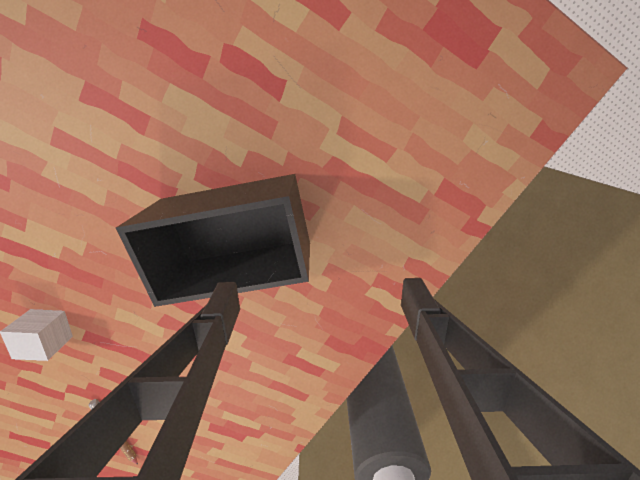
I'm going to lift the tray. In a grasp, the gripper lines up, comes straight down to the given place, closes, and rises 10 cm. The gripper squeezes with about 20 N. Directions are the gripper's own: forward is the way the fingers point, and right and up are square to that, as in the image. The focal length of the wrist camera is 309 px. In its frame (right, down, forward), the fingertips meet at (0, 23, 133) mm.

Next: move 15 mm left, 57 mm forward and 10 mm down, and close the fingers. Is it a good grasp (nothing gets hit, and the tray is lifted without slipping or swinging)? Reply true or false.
false
